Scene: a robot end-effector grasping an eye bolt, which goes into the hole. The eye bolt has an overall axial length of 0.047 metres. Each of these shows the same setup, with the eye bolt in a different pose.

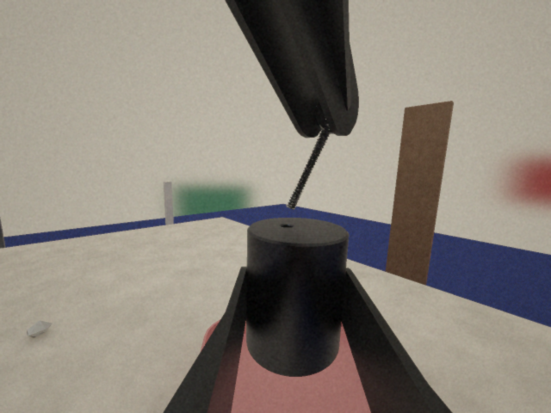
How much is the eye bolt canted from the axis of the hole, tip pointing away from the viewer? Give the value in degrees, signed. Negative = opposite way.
1
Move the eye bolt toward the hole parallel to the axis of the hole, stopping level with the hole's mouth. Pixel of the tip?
(289, 222)
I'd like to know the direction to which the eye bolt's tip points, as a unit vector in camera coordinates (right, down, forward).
[-0.42, 0.89, 0.17]
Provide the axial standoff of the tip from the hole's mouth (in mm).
6.0 mm

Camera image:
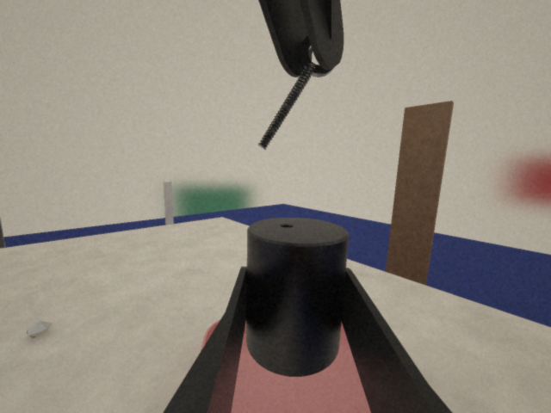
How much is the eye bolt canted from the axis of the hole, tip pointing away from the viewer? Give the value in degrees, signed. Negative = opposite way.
-2
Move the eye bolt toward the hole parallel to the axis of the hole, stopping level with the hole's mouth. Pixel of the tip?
(260, 222)
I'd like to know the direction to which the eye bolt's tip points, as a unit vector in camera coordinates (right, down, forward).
[-0.54, 0.84, 0.08]
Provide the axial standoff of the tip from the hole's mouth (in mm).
29.0 mm

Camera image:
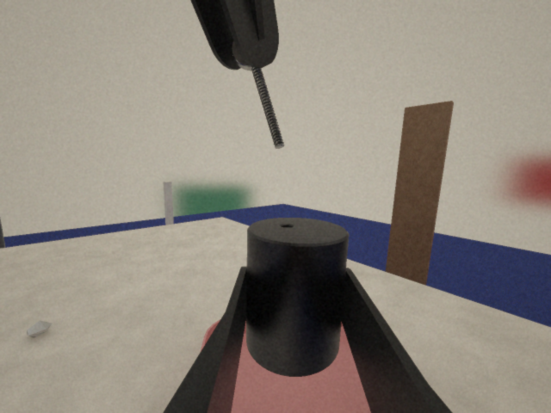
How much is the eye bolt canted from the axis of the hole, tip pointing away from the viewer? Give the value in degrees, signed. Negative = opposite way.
-13
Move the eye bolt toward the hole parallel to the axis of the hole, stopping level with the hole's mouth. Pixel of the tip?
(277, 222)
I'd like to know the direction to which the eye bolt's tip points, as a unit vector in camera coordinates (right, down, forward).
[0.29, 0.96, -0.04]
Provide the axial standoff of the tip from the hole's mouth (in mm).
29.4 mm

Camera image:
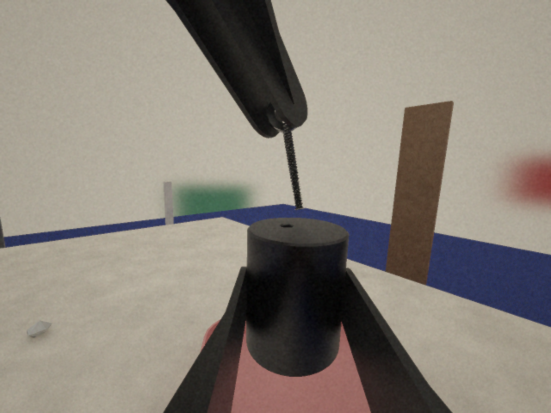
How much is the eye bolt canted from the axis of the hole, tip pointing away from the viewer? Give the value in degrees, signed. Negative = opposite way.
-9
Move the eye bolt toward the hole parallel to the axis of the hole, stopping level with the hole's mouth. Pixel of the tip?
(299, 221)
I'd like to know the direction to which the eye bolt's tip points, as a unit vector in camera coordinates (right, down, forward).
[0.16, 0.99, 0.01]
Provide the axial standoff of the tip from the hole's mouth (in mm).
5.2 mm
